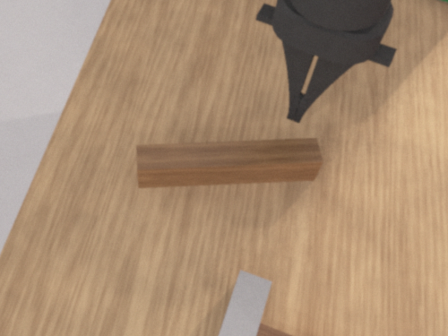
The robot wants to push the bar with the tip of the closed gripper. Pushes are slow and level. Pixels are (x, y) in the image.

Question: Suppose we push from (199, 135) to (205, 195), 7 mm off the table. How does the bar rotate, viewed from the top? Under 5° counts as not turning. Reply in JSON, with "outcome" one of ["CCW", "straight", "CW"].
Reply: {"outcome": "CCW"}
